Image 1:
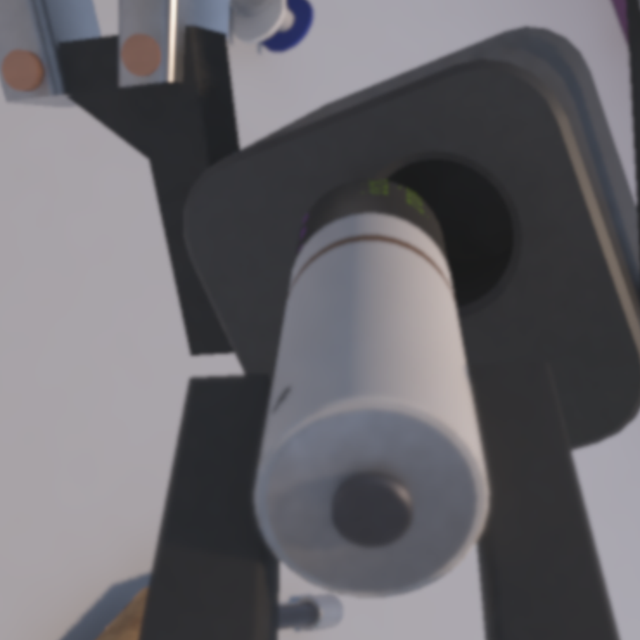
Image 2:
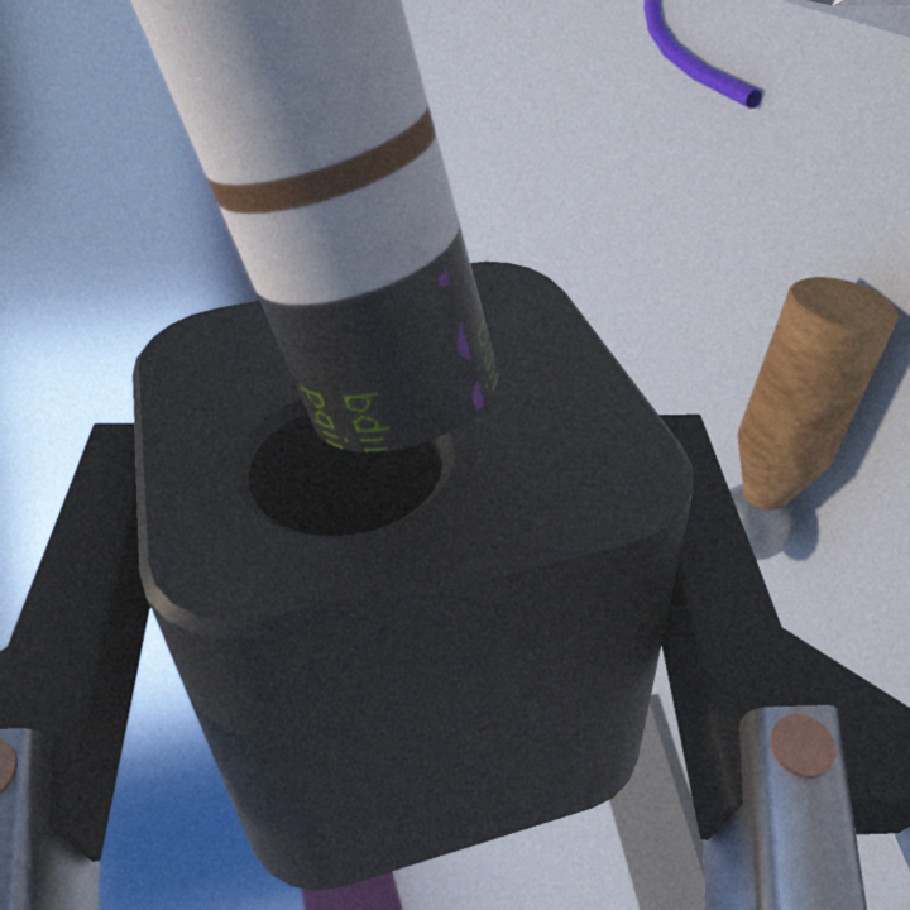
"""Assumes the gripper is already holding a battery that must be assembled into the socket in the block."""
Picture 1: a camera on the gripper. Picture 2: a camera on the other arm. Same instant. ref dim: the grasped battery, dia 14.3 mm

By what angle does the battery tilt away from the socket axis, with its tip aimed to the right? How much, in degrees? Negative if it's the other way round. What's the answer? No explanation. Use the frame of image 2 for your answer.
+12

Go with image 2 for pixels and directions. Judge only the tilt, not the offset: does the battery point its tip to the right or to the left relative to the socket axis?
right

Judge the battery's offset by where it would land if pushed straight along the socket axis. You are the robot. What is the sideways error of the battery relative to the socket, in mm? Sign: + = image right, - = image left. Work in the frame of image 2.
+5.2 mm

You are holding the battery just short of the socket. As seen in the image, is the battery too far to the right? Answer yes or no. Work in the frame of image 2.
Yes

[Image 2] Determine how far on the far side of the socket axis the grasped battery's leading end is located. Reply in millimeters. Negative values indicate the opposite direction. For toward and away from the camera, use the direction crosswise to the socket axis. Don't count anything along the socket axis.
-1.4

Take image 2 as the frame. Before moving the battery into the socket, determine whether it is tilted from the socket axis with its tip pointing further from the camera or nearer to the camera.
nearer

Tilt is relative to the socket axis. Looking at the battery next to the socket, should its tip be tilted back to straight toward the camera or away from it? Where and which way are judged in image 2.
Its tip should be tilted back away from the camera.

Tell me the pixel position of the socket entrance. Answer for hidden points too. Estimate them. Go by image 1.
(436, 238)

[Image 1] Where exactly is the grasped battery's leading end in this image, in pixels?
(370, 250)

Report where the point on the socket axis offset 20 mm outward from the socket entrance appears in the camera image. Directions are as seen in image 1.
(396, 292)

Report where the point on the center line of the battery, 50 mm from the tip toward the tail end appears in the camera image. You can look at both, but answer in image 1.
(372, 504)

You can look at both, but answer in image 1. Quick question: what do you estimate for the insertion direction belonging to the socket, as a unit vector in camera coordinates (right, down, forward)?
[0.16, -0.40, 0.90]

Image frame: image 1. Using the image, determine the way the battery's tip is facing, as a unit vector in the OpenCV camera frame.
[-0.06, -0.46, 0.89]

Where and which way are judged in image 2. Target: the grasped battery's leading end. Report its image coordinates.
(405, 396)

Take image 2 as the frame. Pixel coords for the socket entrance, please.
(344, 455)

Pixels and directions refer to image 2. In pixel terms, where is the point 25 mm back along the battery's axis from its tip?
(285, 45)

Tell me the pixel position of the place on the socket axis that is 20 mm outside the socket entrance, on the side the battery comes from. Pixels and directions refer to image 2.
(308, 226)

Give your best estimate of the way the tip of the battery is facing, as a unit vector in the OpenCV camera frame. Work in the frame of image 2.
[0.25, 0.78, 0.58]

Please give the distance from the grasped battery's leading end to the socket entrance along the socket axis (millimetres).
6.4 mm

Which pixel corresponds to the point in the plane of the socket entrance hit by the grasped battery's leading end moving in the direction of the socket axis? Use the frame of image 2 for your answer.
(411, 459)

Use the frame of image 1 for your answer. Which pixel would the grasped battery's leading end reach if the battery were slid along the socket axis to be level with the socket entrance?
(384, 234)

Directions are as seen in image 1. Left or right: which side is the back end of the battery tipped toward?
Right

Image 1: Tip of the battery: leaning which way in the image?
Left
